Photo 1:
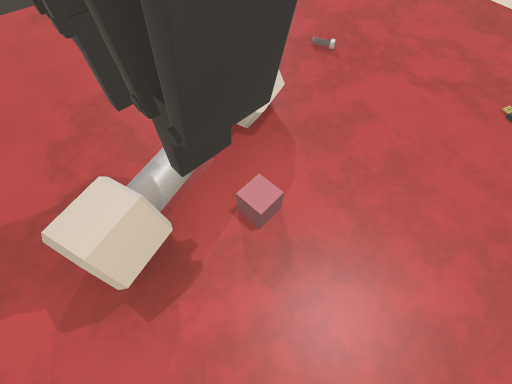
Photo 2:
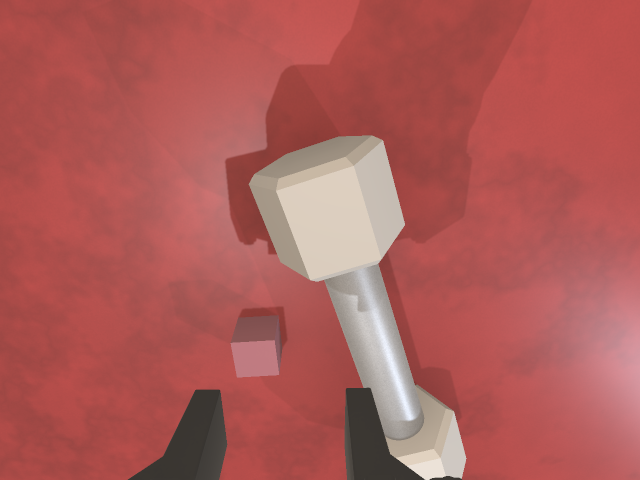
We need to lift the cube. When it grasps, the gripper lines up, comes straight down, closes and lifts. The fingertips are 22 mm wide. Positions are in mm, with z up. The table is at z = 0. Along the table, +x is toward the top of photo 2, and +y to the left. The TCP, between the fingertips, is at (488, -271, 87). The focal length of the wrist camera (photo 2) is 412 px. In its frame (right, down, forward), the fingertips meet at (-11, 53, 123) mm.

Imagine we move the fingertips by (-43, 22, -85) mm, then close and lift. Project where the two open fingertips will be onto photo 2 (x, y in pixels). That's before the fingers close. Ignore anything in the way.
(221, 352) and (290, 351)

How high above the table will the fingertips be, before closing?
3 mm

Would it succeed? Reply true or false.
true

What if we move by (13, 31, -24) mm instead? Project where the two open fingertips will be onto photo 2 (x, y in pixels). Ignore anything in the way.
(144, 333) and (250, 332)

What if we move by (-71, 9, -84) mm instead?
(249, 394) and (315, 393)

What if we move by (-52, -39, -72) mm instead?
(338, 382) and (408, 381)

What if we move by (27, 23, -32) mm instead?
(167, 284) and (272, 283)

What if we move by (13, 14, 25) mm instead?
(136, 462) and (293, 460)

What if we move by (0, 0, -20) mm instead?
(236, 371) and (341, 370)

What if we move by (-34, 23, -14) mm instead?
(177, 457) and (277, 456)

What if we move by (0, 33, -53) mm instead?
(171, 317) and (258, 317)
